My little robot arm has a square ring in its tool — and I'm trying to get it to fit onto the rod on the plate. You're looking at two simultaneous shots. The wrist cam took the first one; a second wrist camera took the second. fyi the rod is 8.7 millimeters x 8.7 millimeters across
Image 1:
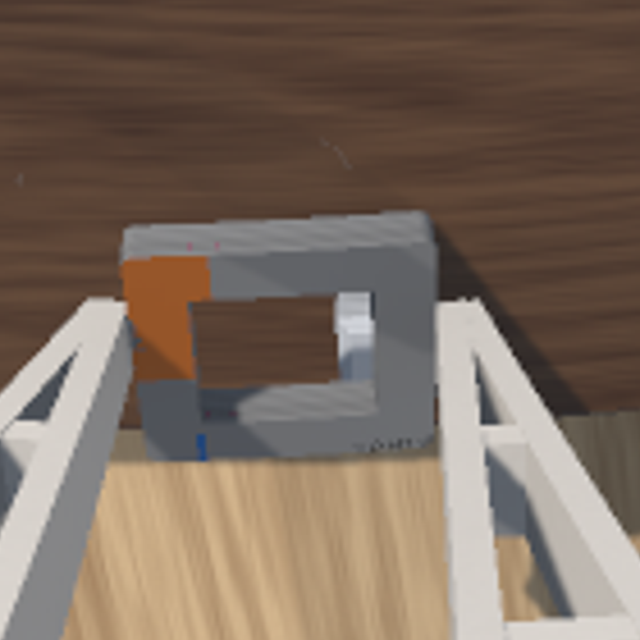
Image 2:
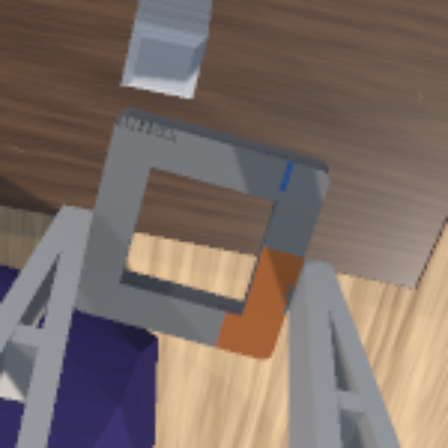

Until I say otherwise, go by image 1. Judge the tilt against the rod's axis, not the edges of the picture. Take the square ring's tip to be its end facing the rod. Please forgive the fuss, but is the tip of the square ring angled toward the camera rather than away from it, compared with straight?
Yes

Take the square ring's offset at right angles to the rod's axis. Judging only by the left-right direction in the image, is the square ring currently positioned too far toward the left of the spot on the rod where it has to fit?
Yes

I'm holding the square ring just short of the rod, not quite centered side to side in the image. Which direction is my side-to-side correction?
Rightward.

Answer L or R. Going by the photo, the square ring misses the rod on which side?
L

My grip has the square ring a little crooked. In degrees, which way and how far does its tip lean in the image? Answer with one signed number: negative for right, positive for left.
7°

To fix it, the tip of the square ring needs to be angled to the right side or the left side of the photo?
It needs to be angled to the right side.

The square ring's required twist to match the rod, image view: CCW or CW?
CCW

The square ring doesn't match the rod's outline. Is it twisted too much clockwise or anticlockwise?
clockwise

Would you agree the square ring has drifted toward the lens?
Yes

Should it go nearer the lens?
No

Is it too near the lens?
Yes
